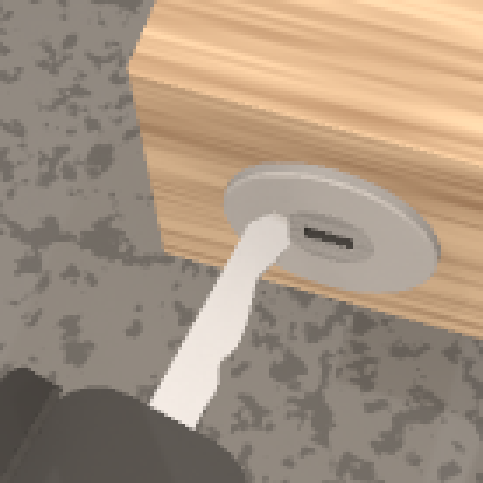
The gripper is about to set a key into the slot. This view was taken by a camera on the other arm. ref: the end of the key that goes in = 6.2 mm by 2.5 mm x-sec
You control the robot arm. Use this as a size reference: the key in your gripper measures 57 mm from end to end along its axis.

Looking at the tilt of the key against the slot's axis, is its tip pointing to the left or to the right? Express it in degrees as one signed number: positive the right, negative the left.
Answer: 8

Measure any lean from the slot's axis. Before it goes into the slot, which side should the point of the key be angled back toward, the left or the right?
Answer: It should be angled back toward the left.

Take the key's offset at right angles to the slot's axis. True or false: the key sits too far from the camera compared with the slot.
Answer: False

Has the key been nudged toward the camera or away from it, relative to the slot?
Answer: Toward it

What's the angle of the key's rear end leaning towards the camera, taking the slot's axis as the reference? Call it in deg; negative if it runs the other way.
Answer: 1

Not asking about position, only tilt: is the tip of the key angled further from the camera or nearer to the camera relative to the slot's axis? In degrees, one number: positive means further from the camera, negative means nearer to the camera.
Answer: 1

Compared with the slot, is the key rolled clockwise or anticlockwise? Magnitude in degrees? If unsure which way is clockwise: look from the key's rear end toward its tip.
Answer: Unclear from this view: somewhere between 45° clockwise and 11° clockwise. I'd look again from closer, or from another side.
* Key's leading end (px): (279, 219)
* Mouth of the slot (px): (328, 237)
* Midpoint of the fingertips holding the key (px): (153, 453)
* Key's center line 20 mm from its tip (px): (209, 349)
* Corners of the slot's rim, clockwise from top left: (304, 225), (353, 238), (352, 249), (304, 236)
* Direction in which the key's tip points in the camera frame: [0.40, -0.80, 0.45]

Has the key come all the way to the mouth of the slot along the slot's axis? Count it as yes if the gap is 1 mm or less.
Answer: Yes
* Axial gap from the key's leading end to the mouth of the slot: 0.7 mm
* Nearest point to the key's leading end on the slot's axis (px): (326, 242)
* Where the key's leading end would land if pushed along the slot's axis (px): (281, 214)
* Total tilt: 8°
